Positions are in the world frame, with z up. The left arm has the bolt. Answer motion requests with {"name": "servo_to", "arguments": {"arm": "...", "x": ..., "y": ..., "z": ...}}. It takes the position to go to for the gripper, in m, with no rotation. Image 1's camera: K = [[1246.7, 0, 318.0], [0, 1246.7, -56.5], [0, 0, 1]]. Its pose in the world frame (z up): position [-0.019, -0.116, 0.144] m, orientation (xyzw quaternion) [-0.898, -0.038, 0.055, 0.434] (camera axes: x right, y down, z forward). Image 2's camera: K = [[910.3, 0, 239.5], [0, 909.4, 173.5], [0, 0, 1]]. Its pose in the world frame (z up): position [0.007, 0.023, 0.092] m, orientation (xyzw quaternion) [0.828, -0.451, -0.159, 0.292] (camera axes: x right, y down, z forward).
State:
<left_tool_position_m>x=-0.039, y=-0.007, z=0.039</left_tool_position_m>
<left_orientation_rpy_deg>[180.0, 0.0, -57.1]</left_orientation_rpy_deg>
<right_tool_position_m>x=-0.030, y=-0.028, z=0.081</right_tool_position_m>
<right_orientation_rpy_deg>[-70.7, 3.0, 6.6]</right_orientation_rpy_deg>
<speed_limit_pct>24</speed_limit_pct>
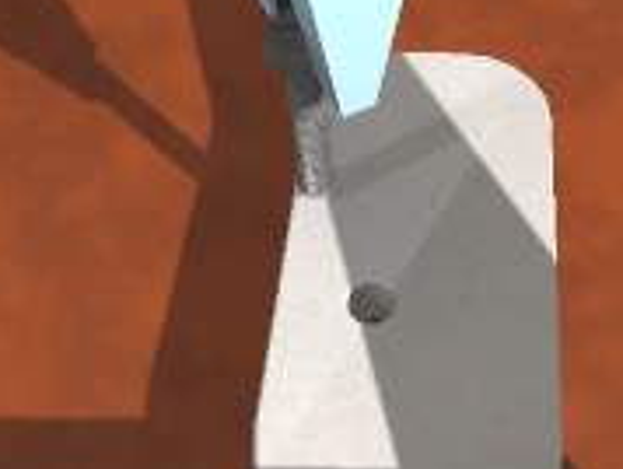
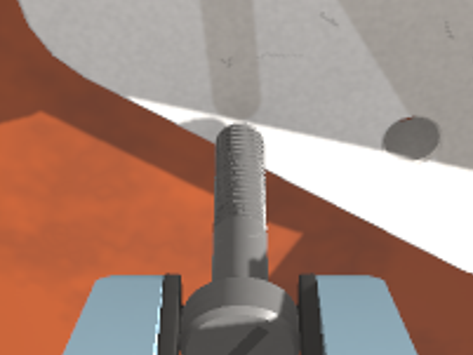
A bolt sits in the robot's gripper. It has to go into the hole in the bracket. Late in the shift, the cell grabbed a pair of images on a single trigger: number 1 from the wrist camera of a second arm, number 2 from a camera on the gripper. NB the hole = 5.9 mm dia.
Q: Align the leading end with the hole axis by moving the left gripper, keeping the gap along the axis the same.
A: {"name": "servo_to", "arguments": {"arm": "left", "x": -0.031, "y": -0.023, "z": 0.039}}
